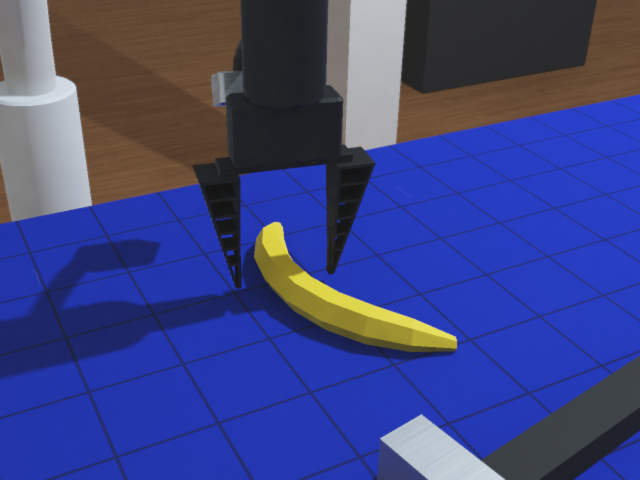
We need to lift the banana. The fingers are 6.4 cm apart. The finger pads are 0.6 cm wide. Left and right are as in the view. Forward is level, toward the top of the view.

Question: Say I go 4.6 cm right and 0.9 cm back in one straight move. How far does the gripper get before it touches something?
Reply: About 2.2 cm
